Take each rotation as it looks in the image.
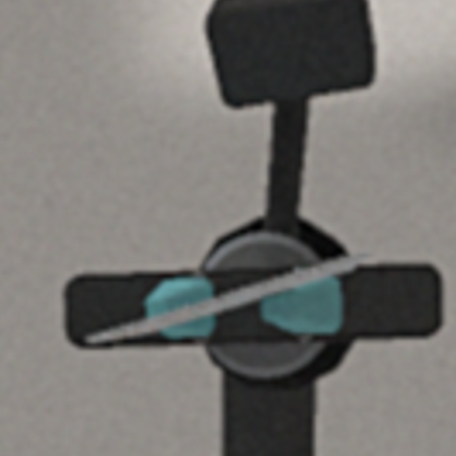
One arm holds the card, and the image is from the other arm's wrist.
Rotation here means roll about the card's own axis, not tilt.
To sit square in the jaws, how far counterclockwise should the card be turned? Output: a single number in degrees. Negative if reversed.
-15
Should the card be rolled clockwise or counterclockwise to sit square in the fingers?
Clockwise
